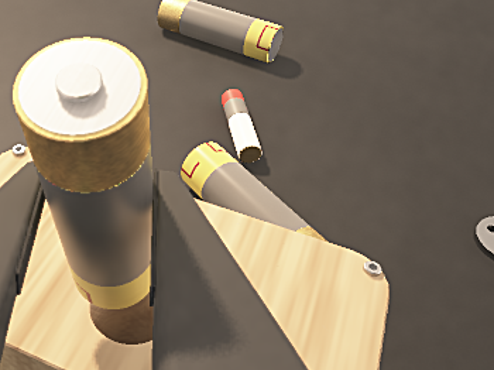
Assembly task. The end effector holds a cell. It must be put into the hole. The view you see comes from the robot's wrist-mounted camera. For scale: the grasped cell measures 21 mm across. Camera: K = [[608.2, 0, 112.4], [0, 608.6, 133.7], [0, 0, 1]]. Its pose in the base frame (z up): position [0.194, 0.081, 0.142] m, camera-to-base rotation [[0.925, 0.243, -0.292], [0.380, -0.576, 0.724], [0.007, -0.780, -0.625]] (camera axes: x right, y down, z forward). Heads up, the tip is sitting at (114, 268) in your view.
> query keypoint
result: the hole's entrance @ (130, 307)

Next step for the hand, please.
Swing the cell's rear end 4° right and 16° away from the camera, pivoting on its tip. Shift the cell 4 mm right and 2 mm toward the camera. Then guide it straight in.
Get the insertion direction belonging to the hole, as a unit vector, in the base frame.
[0.00, 0.00, -1.00]
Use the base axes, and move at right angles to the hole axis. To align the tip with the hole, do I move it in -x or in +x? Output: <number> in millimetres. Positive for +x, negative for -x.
5
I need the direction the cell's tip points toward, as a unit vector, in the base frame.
[-0.02, 0.28, -0.96]
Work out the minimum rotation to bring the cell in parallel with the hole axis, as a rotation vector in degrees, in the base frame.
[-16, -1, 0]
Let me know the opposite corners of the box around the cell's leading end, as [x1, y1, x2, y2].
[73, 230, 157, 309]
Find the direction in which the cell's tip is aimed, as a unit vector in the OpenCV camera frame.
[0.08, 0.58, 0.81]
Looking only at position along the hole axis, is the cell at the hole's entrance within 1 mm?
no
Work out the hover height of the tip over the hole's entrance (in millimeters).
13 mm
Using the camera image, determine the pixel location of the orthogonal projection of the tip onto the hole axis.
(132, 274)
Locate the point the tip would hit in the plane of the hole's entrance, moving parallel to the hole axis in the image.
(114, 301)
